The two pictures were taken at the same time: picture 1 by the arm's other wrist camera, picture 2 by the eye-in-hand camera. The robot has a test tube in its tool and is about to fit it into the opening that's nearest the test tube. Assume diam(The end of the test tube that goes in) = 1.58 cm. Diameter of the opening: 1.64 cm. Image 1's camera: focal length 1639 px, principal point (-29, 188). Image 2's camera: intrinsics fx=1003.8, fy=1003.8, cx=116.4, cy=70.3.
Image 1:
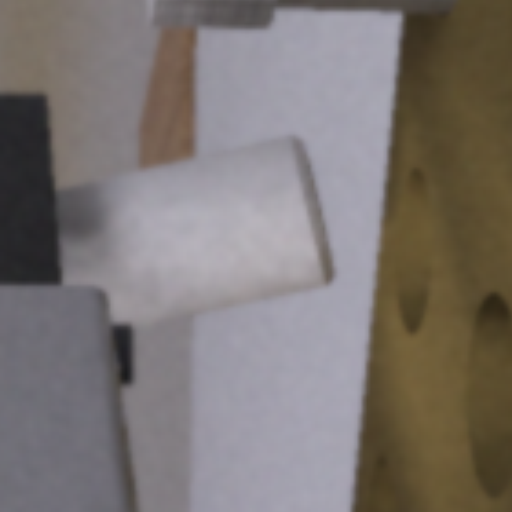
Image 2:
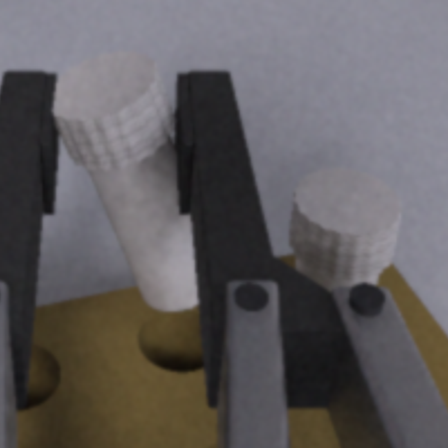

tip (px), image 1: (319, 208)
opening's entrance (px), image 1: (413, 251)
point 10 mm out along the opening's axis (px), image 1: (310, 247)
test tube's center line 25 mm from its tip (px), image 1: (82, 261)
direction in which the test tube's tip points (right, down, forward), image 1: [0.95, -0.23, -0.22]
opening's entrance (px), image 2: (180, 339)
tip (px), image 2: (181, 283)
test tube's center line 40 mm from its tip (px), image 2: (116, 122)
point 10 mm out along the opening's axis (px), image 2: (181, 301)
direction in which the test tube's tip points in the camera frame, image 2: [0.31, 0.81, 0.50]
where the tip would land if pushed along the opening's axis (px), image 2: (180, 315)
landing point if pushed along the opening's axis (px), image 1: (403, 211)
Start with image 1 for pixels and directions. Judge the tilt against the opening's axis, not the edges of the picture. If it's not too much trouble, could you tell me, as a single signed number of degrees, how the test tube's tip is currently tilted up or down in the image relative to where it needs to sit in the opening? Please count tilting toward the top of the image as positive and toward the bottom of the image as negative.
+15°
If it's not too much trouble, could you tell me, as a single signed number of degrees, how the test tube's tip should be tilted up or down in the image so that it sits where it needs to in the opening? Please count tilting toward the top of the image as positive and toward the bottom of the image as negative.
-15°
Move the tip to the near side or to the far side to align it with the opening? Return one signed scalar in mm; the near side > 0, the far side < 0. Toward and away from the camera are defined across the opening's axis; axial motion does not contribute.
4.9
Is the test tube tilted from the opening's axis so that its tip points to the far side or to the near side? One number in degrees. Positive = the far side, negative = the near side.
-11
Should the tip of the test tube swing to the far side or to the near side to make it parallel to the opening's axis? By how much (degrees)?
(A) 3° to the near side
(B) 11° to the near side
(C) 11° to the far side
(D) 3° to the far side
C
